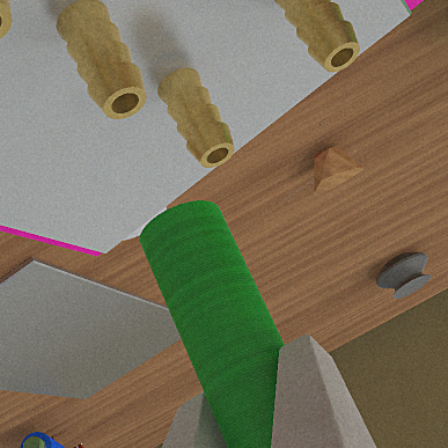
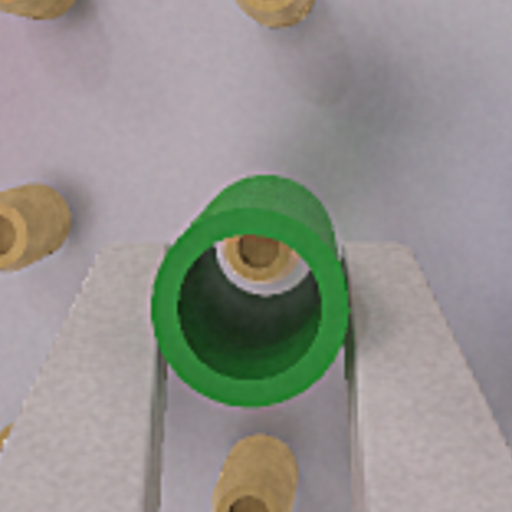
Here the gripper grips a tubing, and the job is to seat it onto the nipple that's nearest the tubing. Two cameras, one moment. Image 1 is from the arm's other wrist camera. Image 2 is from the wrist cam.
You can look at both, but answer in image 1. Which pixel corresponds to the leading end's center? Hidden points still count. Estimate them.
(179,224)
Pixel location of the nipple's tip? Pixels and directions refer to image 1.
(125,103)
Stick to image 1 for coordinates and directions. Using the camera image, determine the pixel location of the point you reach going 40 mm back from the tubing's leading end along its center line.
(265,415)
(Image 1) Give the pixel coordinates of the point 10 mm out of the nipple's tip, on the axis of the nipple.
(144,141)
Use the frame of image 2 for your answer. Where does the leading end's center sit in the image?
(265,244)
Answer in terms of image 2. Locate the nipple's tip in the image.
(258,247)
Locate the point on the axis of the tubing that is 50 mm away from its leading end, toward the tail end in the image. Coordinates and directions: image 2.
(250,305)
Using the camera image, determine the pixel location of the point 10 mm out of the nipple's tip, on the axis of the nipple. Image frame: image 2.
(252,255)
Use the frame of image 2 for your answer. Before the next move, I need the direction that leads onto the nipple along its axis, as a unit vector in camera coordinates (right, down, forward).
[0.08, 0.01, 1.00]
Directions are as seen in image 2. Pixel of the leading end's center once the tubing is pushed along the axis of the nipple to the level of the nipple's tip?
(279,223)
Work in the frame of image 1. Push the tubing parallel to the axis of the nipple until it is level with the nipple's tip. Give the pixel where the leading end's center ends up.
(125,117)
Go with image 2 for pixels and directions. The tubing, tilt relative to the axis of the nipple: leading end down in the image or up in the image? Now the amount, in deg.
down, 0.2°
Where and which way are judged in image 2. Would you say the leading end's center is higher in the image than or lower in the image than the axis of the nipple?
higher
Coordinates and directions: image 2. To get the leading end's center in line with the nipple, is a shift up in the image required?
no
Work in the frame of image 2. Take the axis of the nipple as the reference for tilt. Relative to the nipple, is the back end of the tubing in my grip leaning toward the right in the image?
Yes
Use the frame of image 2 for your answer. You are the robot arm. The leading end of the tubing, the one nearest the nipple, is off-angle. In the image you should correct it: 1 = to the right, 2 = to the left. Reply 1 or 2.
1
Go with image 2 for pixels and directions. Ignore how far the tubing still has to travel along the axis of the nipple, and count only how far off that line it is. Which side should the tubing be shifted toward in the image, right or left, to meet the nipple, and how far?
Left, 2.9 mm
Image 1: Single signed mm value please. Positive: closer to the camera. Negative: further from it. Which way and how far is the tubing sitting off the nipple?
-4.3
